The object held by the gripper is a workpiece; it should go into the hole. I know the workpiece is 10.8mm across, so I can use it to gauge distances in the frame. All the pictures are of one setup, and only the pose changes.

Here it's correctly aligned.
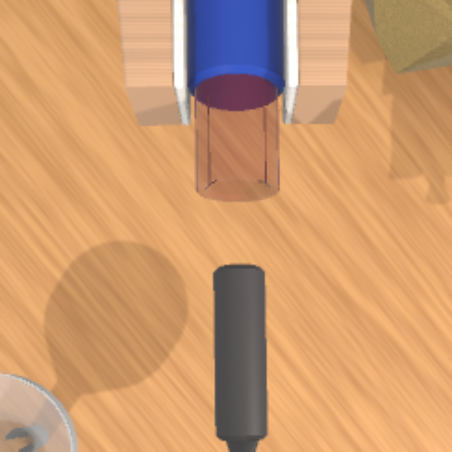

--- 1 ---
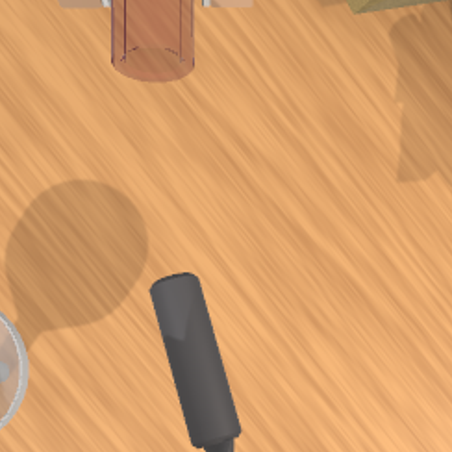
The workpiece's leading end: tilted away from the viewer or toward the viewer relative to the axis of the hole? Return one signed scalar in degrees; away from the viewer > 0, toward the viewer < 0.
4.0

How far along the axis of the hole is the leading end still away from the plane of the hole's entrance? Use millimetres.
46.7 mm

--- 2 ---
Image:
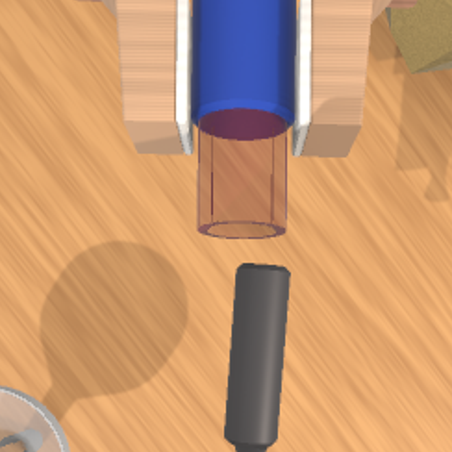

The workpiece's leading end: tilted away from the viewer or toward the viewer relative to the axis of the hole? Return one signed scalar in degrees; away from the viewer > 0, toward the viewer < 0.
-5.7

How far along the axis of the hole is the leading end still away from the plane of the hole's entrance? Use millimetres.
6.7 mm

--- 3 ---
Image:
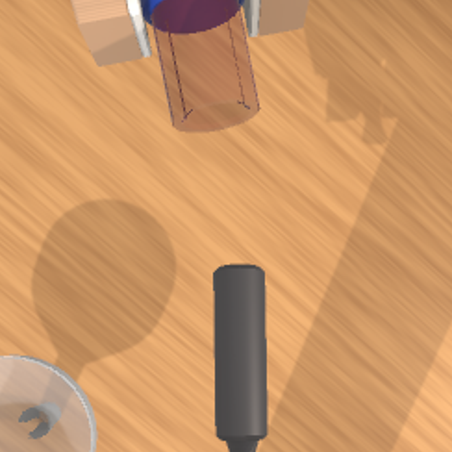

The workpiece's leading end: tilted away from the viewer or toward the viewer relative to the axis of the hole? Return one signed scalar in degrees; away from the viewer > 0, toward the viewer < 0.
4.9

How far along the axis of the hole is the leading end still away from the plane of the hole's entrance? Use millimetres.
29.2 mm
